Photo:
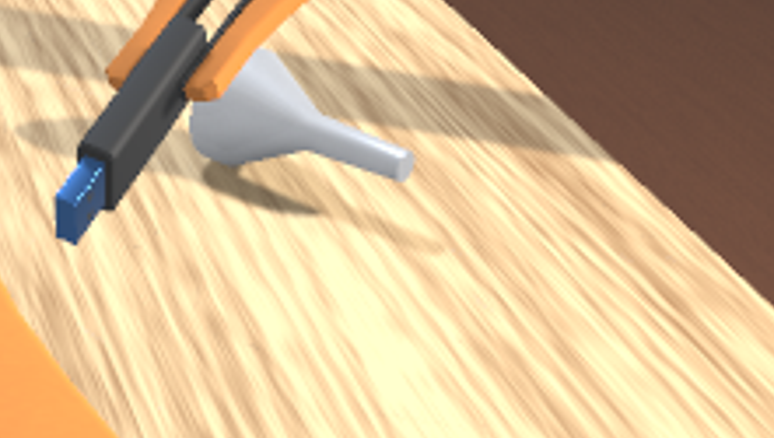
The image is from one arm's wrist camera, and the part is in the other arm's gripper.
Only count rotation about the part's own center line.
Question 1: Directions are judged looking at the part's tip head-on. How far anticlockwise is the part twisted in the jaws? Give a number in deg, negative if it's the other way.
-18

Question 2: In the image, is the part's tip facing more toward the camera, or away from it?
toward

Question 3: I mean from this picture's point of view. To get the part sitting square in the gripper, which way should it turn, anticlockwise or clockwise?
anticlockwise

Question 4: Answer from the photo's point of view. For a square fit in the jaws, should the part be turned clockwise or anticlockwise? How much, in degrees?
18° anticlockwise
